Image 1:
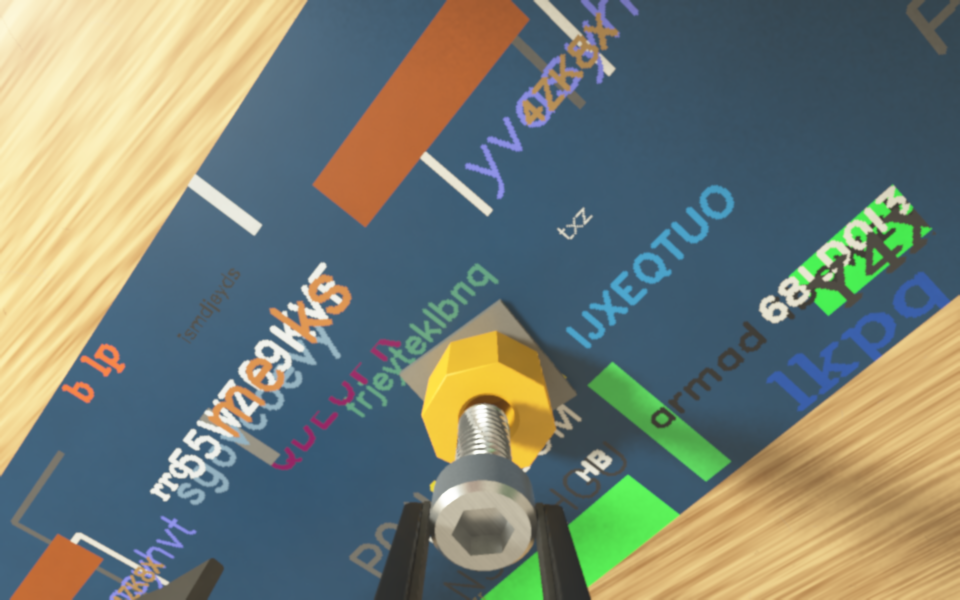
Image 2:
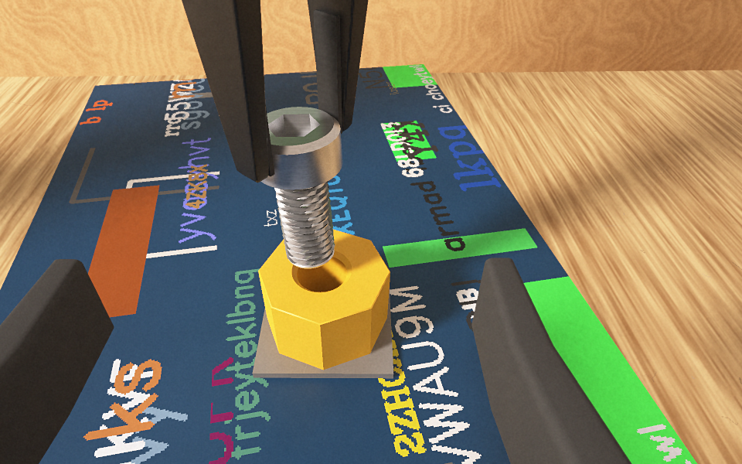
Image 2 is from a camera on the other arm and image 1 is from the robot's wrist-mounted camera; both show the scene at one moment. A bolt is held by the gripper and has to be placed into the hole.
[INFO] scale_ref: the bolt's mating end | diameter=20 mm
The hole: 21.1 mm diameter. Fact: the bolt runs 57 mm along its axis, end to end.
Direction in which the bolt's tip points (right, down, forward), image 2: [0.02, 0.77, 0.64]
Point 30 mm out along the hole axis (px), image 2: x=318, y=214
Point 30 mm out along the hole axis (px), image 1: x=489, y=468
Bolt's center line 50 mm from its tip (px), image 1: x=483, y=514
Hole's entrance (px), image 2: x=321, y=269
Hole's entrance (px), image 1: x=488, y=420
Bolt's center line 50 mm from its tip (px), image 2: x=296, y=144
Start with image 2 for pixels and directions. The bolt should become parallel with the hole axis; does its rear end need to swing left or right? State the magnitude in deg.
Right, 2 degrees
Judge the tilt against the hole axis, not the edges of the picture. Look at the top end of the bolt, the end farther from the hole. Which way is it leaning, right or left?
Left
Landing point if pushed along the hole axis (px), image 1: x=483, y=412
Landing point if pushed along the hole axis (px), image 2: x=312, y=268
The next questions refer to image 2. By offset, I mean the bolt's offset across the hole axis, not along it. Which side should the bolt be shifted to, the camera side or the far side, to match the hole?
The camera side, 1.1 mm.
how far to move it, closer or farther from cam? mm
closer, 1.1 mm
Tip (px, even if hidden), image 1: x=483, y=425
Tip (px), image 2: x=311, y=253
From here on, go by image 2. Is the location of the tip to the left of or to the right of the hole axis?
Left
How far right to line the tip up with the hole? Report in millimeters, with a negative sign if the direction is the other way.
3.9
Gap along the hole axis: 9.1 mm
